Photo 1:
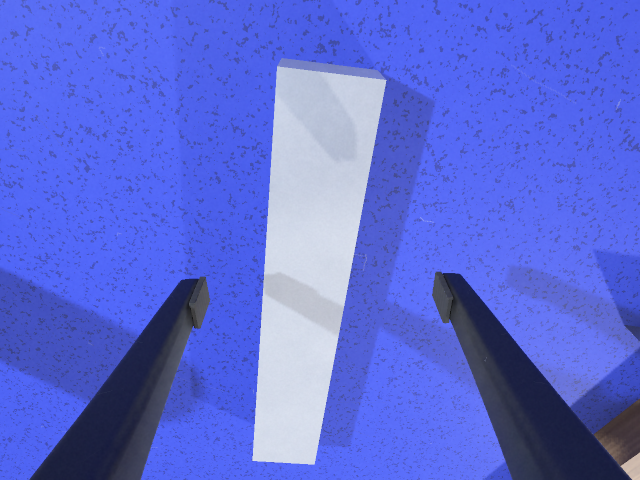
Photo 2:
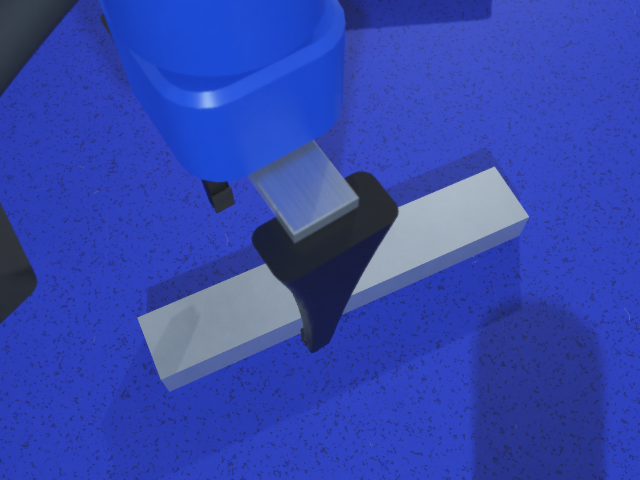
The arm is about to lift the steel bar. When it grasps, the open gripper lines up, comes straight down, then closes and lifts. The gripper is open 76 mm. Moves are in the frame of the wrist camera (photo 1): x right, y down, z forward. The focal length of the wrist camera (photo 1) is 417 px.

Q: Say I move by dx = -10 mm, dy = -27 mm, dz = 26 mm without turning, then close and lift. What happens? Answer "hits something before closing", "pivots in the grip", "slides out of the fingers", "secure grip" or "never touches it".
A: pivots in the grip
